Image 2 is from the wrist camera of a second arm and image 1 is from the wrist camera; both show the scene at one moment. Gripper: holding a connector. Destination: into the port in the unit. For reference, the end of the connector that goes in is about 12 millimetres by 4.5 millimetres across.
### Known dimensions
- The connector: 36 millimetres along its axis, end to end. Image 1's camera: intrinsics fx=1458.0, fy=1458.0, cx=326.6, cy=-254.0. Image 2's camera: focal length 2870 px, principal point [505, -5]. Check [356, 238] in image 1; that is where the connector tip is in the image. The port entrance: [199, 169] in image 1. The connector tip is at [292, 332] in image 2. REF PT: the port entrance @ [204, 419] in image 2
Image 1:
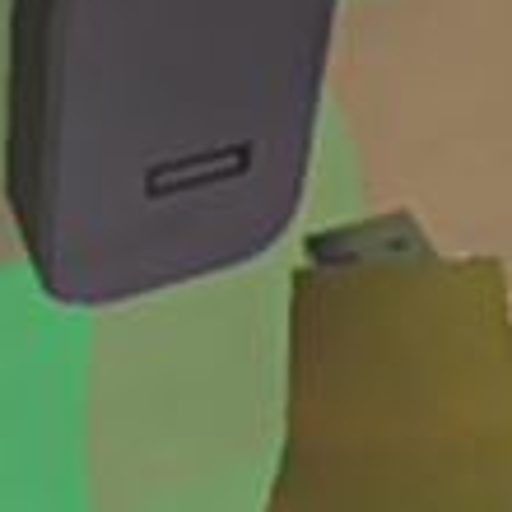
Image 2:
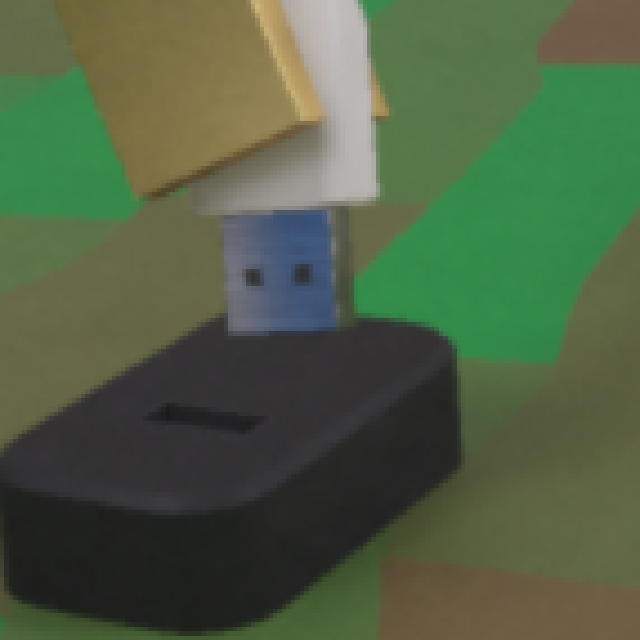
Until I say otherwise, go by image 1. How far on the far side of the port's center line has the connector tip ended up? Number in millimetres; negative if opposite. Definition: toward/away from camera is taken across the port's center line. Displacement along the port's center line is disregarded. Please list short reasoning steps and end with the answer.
Image 1: tip at [356, 238], port at [199, 169]
Image 2: tip at [292, 332], port at [204, 419]
Let g be the gap along the axis, d the offset away from image 1's camera, and s the offset to the right in image 1
s ≈ 10.7 mm
In image 1 it looks 14.5 mm out along the axis: 0.78 g + 0.62 d - 0.03 s = 14.5
In image 2 it looks 7.6 mm out along the axis: 0.93 g - 0.37 d - 0.06 s = 7.6
Solving: g = 12.2 mm, d = 8.5 mm
Final answer: 8.5
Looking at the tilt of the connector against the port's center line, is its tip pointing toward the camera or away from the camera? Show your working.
Tip at [356, 238]
10 mm back along its center line: [390, 295]
If it were straight, that would be at [401, 311]
The difference has a component of 15.3 px toward the camera
At about 5.34 px/mm, that's 15.3 / 5.34 = 2.9 mm
Its rear end leans asin(2.9 / 10) = 17° that way, so its tip points away from the camera
Final answer: Away
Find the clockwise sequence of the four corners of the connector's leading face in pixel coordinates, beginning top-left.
[301, 235], [407, 206], [409, 241], [304, 271]
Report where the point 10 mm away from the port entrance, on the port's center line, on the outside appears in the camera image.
[236, 238]
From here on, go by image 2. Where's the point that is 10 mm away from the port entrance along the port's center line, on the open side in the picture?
[196, 327]
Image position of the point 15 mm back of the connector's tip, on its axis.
[281, 179]
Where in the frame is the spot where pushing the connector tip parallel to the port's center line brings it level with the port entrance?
[301, 447]
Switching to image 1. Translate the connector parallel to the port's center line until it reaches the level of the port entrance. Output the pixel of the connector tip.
[306, 158]
